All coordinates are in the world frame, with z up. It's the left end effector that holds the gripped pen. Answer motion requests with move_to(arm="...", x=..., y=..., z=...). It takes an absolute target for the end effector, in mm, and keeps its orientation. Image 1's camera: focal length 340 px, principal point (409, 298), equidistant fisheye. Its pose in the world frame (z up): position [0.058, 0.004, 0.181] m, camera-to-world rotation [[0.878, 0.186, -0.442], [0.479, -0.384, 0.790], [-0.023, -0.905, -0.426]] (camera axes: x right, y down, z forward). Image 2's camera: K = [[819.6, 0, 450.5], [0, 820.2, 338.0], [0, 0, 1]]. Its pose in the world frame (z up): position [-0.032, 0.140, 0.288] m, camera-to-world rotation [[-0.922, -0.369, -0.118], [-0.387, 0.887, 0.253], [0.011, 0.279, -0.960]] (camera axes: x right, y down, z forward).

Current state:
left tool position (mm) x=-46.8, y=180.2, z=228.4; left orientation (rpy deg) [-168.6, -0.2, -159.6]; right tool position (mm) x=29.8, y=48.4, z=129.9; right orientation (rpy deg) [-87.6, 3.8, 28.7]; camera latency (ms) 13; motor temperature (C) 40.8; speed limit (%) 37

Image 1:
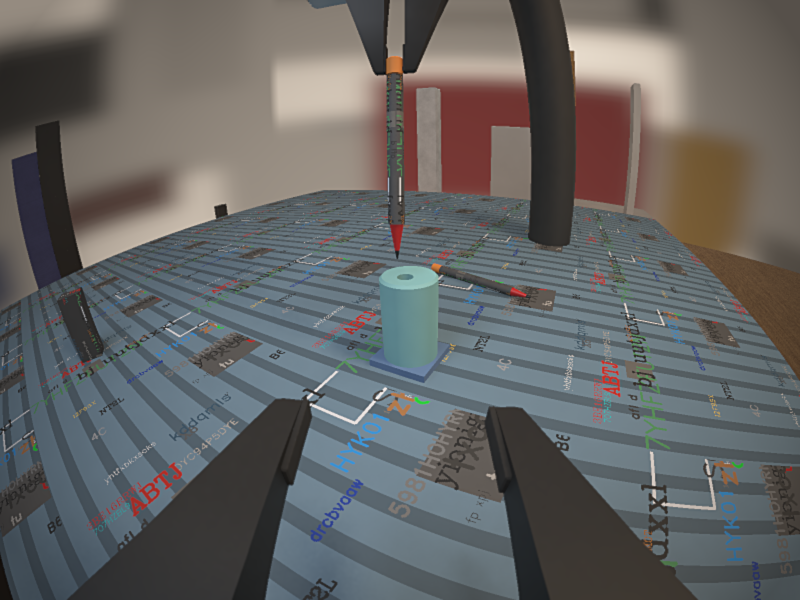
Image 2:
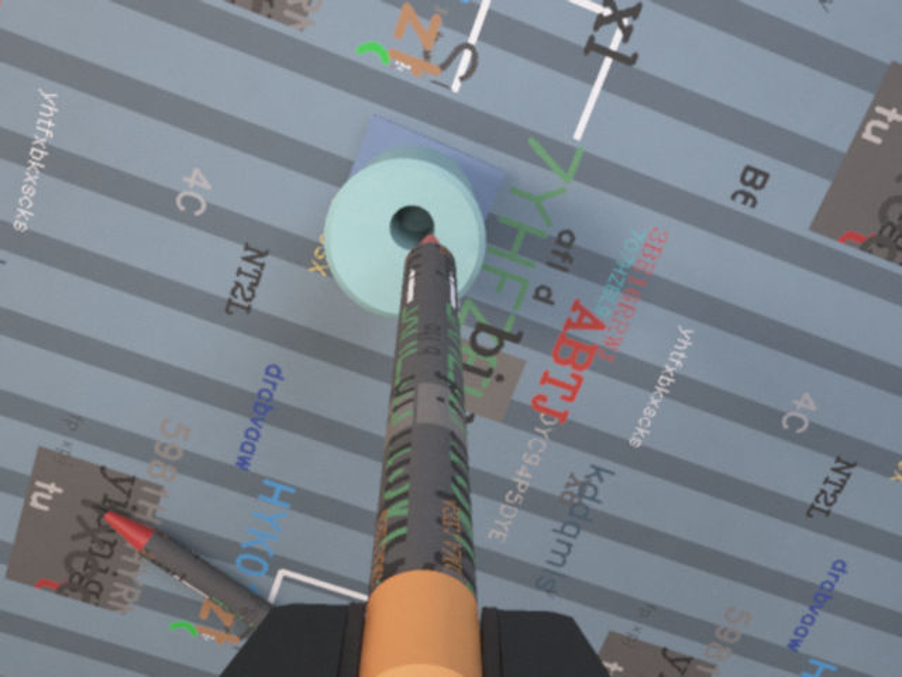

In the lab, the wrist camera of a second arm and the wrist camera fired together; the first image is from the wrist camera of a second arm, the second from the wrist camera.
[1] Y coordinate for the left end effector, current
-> 180.2
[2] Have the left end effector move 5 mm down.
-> move_to(arm="left", x=-46.8, y=180.2, z=223.4)
